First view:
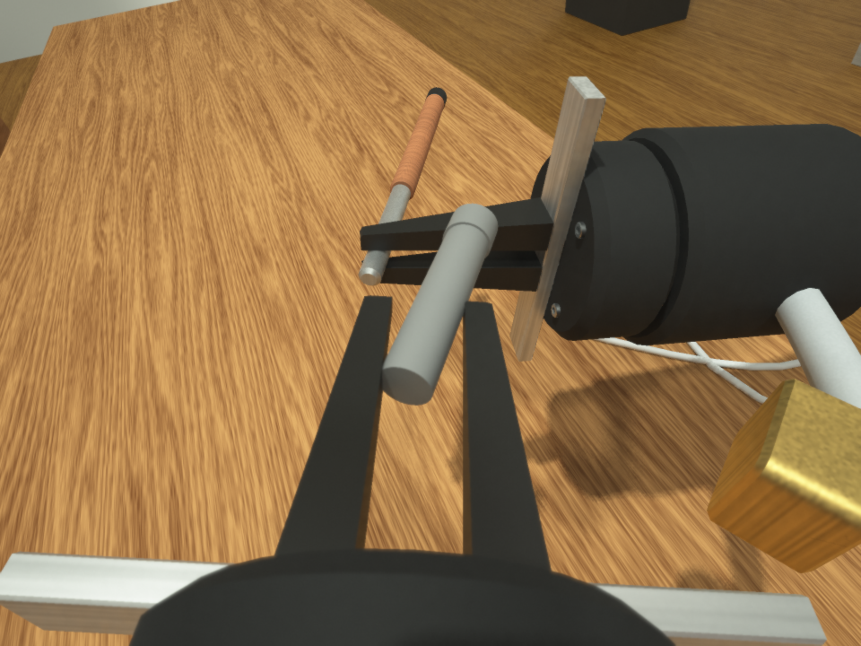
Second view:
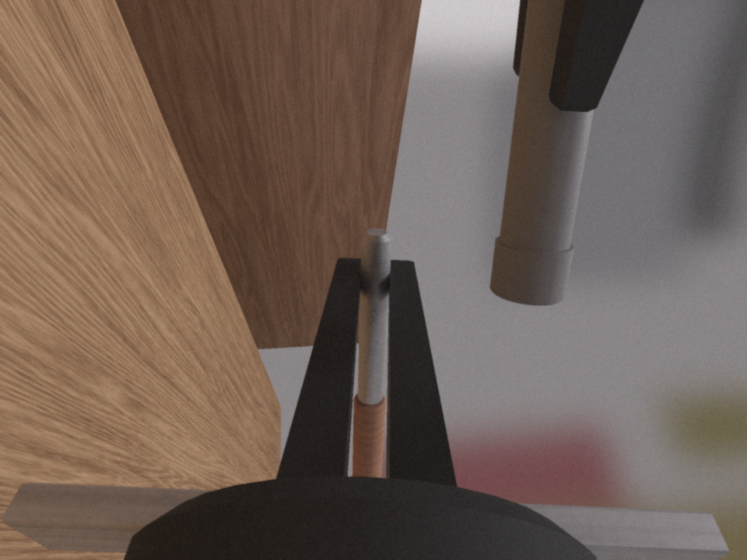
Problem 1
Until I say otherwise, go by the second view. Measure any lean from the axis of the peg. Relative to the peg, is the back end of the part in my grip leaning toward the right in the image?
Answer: No
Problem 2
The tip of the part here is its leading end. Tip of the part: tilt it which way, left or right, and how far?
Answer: 2° to the left
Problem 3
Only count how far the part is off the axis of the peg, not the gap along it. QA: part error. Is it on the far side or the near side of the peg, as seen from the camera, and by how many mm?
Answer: Near side, 26.2 mm
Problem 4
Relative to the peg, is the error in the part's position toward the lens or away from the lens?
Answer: Toward the lens
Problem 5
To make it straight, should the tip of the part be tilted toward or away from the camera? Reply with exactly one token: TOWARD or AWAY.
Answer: AWAY
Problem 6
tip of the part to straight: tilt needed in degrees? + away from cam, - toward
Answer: +8°
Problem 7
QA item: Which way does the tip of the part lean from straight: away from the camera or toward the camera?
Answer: The tip leans 8° toward the camera.
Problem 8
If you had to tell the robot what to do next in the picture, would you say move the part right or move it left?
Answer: I'd say move it left.
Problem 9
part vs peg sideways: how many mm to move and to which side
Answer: 31.5 mm, left
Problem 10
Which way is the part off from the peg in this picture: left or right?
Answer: right
